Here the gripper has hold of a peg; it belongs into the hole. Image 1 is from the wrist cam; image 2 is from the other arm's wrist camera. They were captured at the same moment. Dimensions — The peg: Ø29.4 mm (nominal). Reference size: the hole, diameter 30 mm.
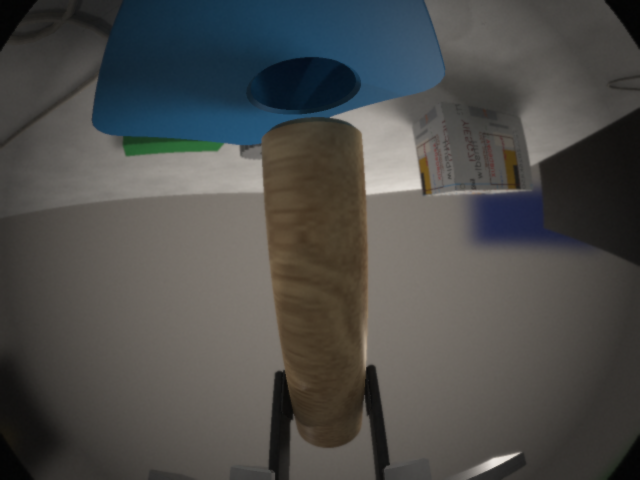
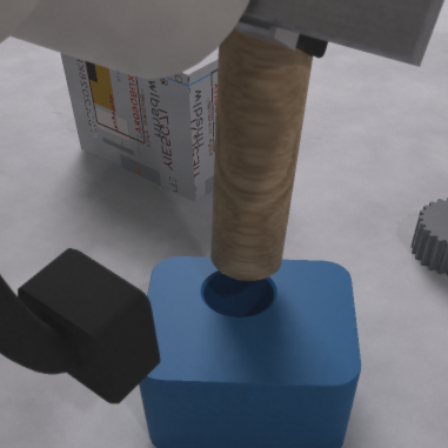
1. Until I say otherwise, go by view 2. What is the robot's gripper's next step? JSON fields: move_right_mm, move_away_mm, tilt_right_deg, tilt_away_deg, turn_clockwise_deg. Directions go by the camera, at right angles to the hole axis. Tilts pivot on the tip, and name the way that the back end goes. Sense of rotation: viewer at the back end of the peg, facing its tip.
{"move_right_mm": -2.9, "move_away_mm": -5.2, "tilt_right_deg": -4, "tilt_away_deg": -1, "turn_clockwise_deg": 0}
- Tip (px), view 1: [311, 132]
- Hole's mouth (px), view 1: [304, 91]
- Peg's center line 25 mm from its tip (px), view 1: [316, 215]
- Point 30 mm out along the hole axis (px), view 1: [315, 192]
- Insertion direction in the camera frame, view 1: [-0.11, -0.99, -0.12]
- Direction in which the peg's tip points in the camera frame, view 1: [-0.06, -0.98, -0.16]
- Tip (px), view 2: [246, 261]
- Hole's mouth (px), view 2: [238, 291]
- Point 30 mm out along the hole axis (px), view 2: [238, 229]
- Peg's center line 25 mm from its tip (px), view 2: [251, 207]
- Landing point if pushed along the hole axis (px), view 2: [245, 283]
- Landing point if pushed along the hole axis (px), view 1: [307, 100]
